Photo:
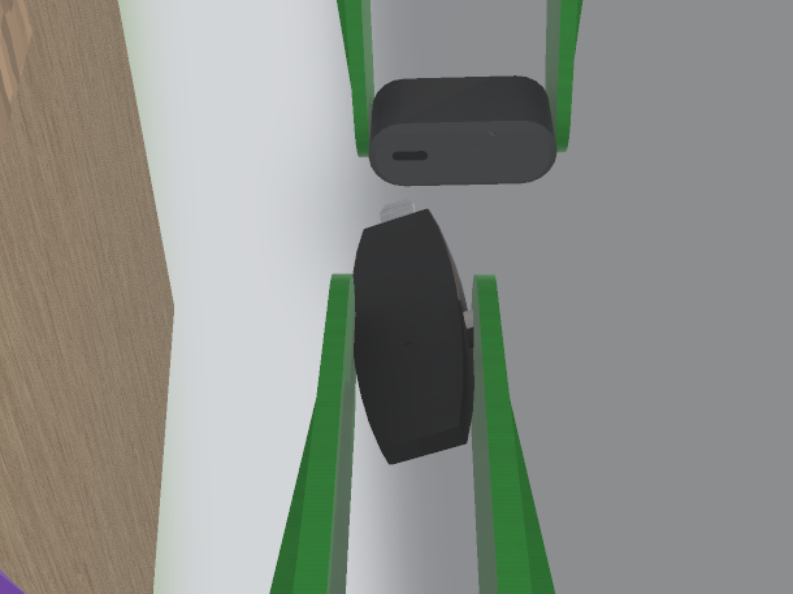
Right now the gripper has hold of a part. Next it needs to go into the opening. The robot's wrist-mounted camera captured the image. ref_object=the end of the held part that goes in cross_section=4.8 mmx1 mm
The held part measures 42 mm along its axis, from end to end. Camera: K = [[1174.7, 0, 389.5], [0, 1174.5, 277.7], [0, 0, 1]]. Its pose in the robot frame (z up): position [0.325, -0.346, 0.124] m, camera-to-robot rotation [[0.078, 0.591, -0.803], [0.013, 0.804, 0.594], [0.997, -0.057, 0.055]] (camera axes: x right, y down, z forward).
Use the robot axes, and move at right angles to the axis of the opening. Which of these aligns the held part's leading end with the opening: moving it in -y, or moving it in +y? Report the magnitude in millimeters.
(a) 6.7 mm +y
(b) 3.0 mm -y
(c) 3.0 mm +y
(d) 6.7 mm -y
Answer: a
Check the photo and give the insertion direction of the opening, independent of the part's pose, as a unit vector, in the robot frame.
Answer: [-0.99, 0.00, 0.10]
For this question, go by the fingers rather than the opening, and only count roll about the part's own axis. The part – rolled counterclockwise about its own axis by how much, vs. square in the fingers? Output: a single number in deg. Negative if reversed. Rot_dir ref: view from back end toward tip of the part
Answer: 19
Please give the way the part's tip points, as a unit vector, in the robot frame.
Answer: [-0.99, -0.11, 0.01]
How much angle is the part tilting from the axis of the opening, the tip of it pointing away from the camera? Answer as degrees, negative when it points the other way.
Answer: -6
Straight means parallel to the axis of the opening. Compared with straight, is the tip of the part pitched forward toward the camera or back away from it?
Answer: The tip is pitched forward toward the camera.
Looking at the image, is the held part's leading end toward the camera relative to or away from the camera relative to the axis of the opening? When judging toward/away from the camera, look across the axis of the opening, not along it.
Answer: toward
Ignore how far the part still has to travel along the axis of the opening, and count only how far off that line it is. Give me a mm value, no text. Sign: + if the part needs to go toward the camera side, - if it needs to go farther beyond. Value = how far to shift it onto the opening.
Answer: -6.7
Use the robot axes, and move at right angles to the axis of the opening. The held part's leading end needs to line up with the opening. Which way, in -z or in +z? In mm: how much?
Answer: +z, 1.5 mm
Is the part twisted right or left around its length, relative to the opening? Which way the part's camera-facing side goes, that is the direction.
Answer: left
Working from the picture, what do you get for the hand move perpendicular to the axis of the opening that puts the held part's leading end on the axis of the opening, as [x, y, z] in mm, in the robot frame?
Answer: [0.2, 6.7, 1.5]
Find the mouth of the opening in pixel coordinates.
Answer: (410, 155)
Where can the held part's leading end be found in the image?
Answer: (396, 203)
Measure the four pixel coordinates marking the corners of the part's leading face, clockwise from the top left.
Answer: (383, 205), (407, 197), (409, 201), (385, 209)
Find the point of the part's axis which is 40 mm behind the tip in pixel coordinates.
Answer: (422, 433)
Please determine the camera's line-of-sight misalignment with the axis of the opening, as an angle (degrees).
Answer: 31°
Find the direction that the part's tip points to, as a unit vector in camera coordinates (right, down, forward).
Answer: [-0.07, -0.68, 0.73]
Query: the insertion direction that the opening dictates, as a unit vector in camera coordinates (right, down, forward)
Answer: [0.03, -0.59, 0.80]
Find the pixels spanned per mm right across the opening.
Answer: 6.5
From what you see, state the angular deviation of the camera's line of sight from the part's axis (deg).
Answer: 39°
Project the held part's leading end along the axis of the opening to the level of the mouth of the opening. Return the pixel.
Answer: (400, 117)
